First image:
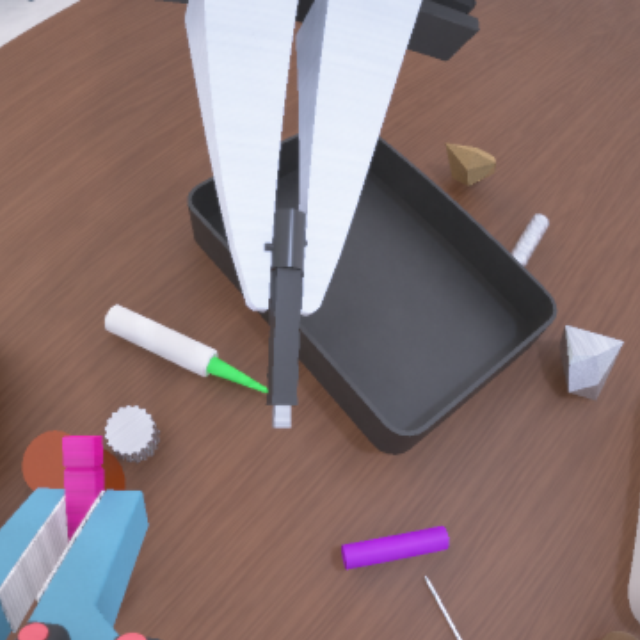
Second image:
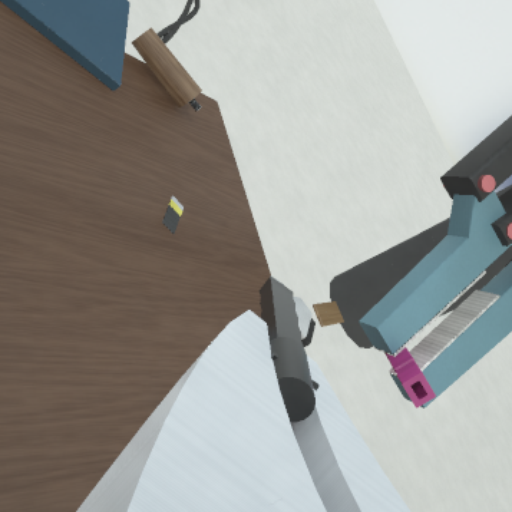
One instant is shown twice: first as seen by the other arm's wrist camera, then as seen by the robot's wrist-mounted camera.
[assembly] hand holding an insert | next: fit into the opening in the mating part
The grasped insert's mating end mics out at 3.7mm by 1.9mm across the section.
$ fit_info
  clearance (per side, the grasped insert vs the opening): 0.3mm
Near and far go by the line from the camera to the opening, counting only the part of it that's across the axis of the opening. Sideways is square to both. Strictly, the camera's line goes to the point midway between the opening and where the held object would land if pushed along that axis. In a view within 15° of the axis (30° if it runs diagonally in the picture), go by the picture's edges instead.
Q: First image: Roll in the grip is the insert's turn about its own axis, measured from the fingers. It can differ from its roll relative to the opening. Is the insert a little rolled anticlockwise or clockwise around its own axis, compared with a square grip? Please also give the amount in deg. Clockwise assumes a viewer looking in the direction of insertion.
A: Anticlockwise, 4°
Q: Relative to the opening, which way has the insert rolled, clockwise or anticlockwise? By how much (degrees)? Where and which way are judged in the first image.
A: Anticlockwise, 24°
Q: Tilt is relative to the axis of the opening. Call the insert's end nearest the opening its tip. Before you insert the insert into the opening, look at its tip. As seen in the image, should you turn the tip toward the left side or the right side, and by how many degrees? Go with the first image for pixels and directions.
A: The right side, 3 degrees
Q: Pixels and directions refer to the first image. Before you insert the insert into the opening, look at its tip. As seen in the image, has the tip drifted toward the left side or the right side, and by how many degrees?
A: The left side, 3 degrees
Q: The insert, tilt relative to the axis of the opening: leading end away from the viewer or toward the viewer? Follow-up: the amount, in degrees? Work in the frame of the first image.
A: Toward, 2°
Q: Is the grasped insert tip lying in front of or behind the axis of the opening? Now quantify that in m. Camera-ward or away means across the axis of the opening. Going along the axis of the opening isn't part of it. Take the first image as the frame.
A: Behind, 0.005 m
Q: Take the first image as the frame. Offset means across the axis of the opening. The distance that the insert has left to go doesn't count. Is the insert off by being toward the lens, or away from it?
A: Away from the lens, 5 mm.
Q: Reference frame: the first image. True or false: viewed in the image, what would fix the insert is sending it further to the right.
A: False
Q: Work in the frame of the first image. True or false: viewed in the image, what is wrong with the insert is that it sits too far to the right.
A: True
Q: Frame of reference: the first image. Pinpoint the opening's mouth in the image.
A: (82, 436)
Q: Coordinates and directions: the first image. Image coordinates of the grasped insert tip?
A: (281, 427)
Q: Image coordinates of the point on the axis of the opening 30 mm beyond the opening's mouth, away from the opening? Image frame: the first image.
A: (83, 292)
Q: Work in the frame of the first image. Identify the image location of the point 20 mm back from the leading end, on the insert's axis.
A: (284, 338)
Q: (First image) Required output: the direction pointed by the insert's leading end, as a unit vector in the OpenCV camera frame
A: [-0.03, 1.00, 0.02]
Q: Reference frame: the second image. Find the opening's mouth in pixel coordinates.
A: (419, 390)
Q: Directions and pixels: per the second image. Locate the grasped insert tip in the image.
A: (274, 283)
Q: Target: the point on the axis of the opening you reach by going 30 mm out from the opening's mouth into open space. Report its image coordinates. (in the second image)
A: (467, 470)
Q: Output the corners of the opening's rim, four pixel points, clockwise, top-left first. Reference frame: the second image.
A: (410, 385), (419, 380), (427, 394), (418, 400)
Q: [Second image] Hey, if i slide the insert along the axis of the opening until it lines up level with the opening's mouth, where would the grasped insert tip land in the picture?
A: (274, 281)
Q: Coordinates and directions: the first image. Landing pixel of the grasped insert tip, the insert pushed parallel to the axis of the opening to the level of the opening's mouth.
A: (281, 431)
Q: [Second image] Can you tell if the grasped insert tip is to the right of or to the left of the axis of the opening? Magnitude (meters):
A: Left, 0.019 m
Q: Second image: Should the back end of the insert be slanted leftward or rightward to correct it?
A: It should be slanted rightward.
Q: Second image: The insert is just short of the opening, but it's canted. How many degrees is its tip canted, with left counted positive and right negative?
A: -3°
